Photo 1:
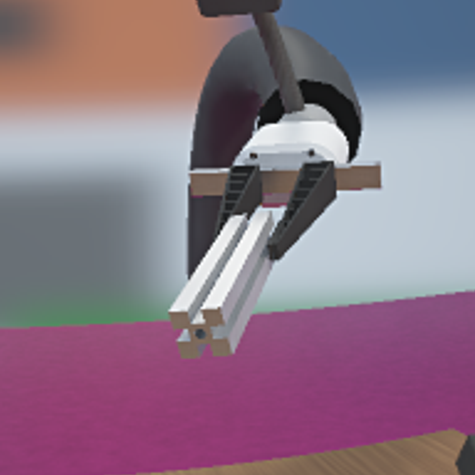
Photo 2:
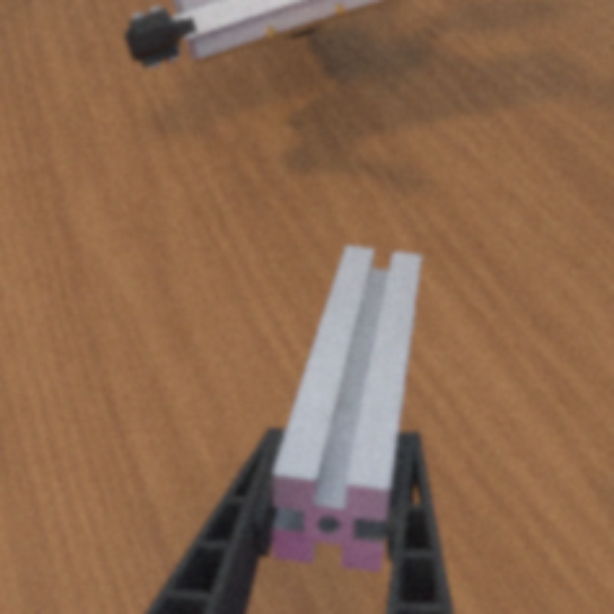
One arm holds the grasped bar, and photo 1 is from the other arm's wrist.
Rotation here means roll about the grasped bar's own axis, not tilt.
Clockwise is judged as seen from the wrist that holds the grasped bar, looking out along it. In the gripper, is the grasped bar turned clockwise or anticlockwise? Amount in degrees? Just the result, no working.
7° clockwise
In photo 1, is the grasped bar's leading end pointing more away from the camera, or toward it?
toward
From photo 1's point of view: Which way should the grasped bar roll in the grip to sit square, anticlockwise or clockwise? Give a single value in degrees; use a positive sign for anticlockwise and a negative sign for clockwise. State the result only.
-7
